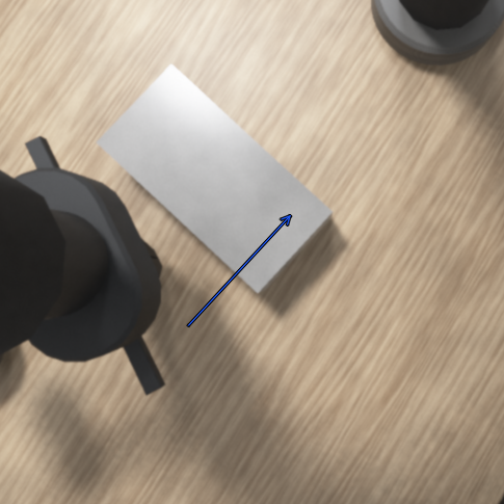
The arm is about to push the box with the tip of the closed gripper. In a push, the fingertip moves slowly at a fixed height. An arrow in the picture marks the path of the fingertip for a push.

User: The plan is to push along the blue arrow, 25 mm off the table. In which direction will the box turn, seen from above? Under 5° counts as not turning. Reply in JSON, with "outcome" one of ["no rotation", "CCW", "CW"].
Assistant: {"outcome": "CCW"}
